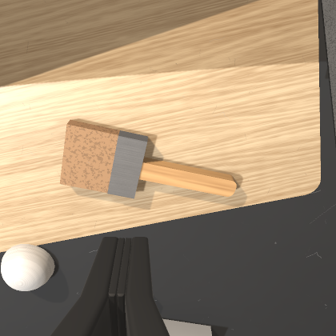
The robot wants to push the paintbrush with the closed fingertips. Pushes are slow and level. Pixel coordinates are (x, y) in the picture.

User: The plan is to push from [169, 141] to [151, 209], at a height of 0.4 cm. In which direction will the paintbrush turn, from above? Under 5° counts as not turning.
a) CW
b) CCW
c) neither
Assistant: a
